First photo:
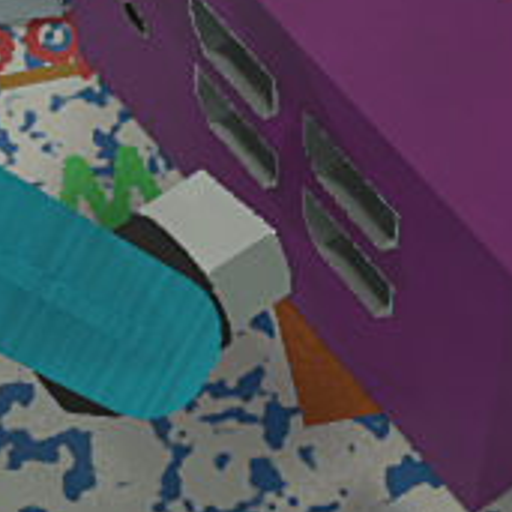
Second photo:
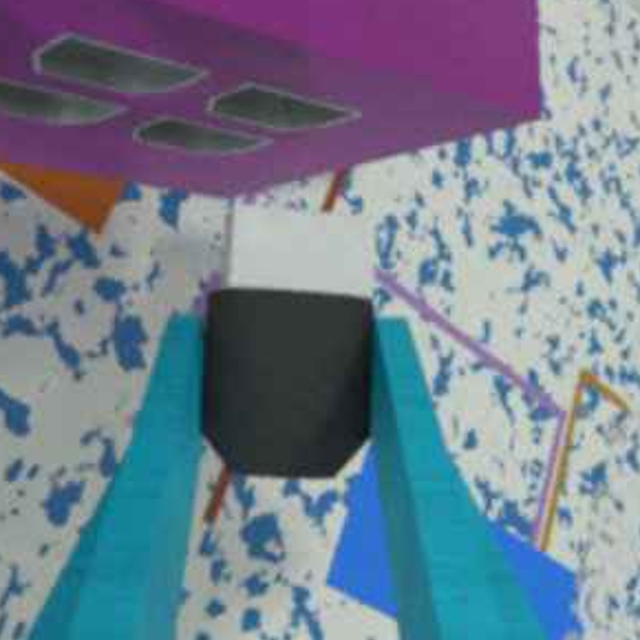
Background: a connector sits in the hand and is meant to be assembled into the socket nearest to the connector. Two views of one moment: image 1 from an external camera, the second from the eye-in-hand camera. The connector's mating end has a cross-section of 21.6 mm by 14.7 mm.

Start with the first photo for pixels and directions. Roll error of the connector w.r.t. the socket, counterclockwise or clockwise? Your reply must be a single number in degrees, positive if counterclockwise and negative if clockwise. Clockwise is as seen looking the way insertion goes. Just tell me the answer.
26
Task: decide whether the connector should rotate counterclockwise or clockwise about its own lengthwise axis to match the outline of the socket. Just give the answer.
Clockwise
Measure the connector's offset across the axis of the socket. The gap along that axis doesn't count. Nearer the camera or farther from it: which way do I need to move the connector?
Farther from it.
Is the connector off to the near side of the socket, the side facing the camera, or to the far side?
near
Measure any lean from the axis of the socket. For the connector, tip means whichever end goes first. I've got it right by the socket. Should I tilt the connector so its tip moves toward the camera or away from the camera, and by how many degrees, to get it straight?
Tip away from the camera, 2°
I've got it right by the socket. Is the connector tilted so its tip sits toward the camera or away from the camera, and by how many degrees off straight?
Tip toward the camera, 2°
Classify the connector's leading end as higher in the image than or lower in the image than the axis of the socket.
Higher
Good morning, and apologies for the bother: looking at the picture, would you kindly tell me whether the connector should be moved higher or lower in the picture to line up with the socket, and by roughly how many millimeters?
Lower, by 2.6 mm
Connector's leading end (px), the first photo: x=252, y=234
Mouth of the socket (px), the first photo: x=349, y=189
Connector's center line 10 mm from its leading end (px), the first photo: x=198, y=268
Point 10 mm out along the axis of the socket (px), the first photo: x=298, y=223
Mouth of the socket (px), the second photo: x=276, y=110
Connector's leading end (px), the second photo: x=294, y=218
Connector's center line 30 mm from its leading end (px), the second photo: x=285, y=415
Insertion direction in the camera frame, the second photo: [0.02, -0.98, 0.20]
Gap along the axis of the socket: 18.7 mm
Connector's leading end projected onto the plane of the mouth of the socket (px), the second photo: x=296, y=102
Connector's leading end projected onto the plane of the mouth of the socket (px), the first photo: x=348, y=169
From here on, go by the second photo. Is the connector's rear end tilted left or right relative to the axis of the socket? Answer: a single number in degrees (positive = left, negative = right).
2
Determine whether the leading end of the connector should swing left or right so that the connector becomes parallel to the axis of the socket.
Left
